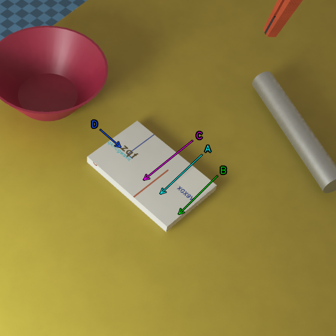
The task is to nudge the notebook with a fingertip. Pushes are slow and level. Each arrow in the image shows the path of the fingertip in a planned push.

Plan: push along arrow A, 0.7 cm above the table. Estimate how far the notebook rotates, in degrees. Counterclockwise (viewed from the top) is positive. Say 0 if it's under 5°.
-35
